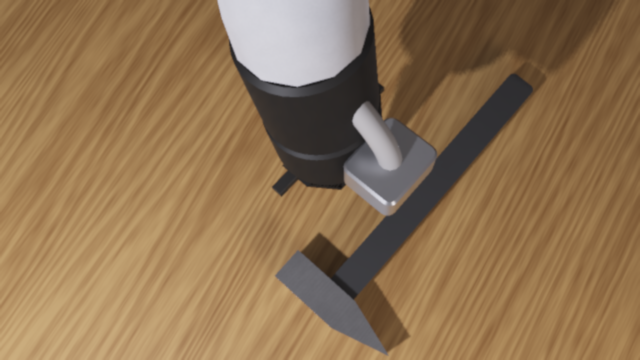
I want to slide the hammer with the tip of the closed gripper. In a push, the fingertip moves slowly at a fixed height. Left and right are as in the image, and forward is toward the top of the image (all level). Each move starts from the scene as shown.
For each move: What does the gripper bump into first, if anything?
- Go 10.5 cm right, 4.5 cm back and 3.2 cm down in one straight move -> Nothing
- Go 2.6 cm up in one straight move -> Nothing
